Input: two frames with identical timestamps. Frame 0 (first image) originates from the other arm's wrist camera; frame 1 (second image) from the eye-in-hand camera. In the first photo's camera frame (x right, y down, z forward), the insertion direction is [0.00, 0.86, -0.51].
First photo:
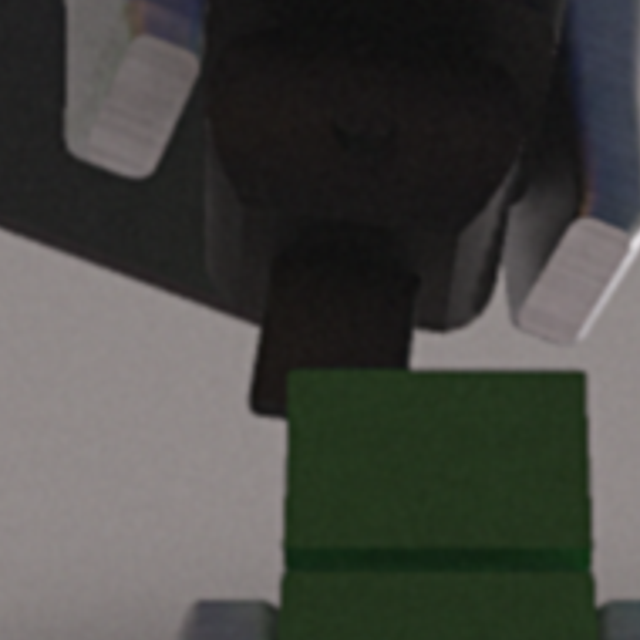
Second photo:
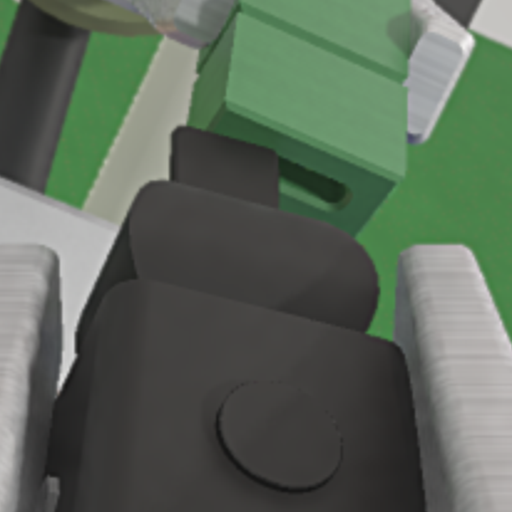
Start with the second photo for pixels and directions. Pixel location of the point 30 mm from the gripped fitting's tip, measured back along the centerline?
(223, 491)

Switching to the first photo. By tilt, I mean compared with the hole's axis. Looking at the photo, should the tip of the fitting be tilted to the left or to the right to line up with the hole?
To the right.

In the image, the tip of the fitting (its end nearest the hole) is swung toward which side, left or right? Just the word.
left

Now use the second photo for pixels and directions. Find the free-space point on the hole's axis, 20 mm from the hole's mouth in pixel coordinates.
(269, 389)

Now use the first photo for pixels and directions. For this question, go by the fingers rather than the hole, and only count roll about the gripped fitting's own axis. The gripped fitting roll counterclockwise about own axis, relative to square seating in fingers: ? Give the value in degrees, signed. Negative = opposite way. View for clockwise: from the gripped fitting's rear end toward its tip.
-20

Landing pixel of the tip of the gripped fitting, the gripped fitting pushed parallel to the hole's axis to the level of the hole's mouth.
(324, 425)

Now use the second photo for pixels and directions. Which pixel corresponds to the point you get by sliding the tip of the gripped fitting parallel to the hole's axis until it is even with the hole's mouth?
(225, 138)

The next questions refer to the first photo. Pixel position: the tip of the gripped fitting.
(324, 417)

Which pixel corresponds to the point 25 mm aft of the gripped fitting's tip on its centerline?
(378, 60)

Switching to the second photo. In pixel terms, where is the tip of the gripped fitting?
(224, 143)

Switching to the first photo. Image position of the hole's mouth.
(437, 413)

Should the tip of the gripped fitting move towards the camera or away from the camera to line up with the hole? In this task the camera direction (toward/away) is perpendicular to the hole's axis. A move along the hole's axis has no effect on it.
Towards

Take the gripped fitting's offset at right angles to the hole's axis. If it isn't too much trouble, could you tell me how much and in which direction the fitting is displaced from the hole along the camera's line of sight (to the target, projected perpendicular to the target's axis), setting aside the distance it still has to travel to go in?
1.2 mm away from the camera

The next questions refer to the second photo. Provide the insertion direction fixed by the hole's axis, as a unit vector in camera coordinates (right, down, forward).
[0.11, -0.71, 0.69]

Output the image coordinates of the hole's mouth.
(290, 178)

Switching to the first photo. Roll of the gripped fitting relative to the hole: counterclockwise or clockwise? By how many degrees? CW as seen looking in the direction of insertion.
Counterclockwise, 5 degrees
